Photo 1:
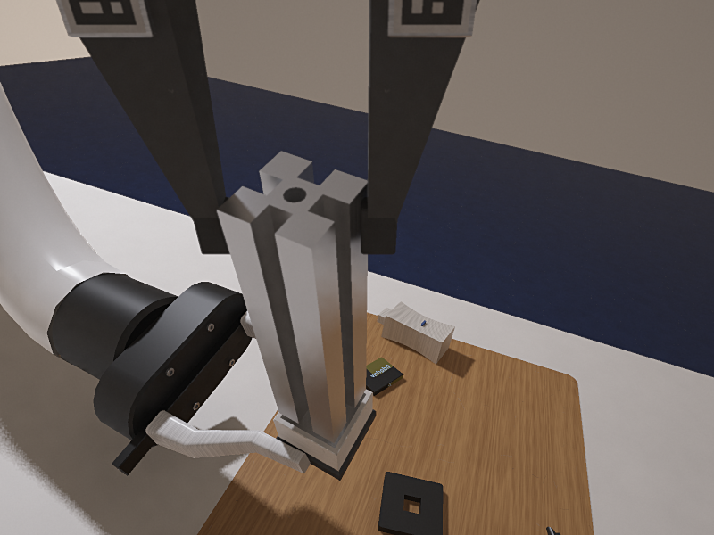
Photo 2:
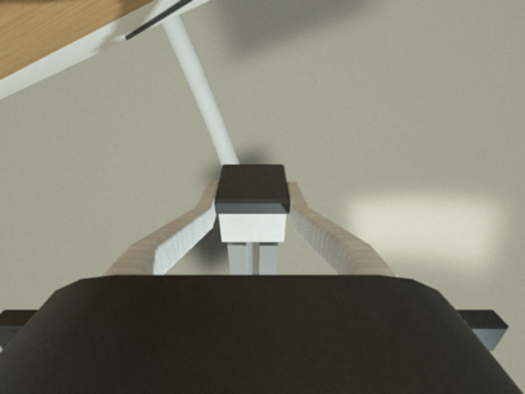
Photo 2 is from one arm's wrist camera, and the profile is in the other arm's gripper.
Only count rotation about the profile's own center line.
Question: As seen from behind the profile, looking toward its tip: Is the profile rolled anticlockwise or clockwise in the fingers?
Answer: Clockwise
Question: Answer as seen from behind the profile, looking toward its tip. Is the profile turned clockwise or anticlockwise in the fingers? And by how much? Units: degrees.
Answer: Clockwise, 29 degrees
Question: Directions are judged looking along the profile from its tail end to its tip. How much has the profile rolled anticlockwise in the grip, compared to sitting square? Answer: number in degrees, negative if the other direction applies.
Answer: -29
